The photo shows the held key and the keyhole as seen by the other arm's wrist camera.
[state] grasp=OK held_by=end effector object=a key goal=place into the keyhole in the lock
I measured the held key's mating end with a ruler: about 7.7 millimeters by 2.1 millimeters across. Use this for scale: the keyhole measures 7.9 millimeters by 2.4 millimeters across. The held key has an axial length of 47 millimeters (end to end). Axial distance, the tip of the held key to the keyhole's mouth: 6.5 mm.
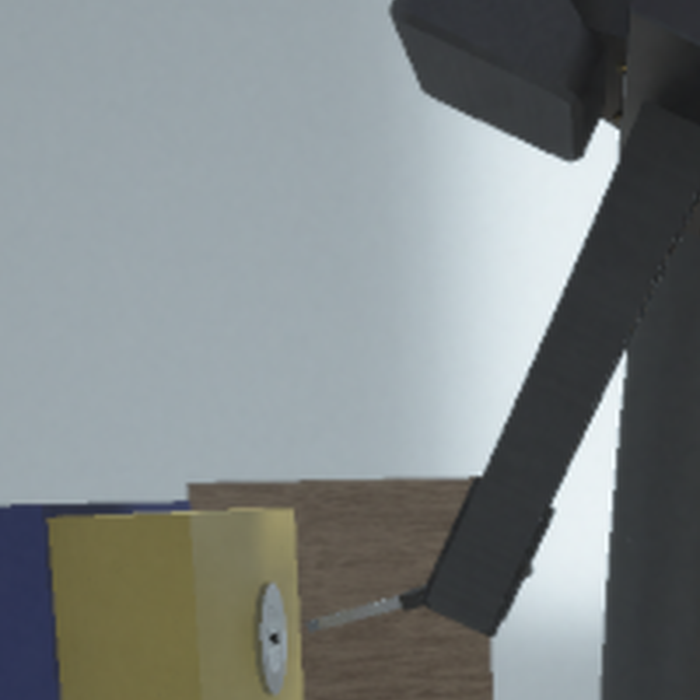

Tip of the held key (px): (308, 626)
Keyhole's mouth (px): (274, 639)
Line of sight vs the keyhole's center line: 77°
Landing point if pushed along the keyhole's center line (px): (276, 627)

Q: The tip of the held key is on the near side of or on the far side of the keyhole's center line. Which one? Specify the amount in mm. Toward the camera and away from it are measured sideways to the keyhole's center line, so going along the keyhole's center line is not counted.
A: Can't tell exactly from this view: somewhere between 3 mm to the near side and 11 mm to the far side. A closer look or another angle would help.

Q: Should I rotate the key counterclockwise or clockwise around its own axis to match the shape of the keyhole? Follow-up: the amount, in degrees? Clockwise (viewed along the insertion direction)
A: Can't tell exactly from this view: somewhere between 28° clockwise and 16° counterclockwise. I'd look again from closer, or from another side.
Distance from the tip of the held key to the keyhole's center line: 3 mm
